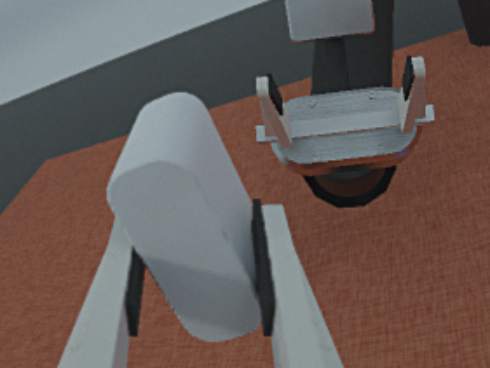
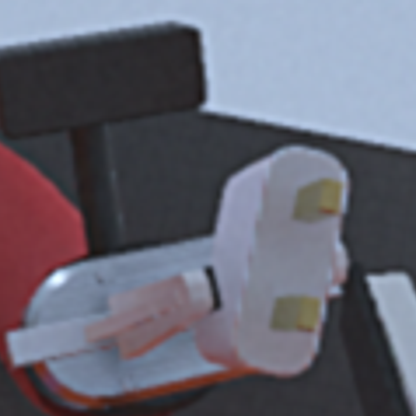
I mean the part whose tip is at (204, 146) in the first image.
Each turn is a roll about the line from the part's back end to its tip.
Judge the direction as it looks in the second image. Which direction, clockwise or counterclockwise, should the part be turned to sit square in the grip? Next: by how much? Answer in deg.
25° counterclockwise
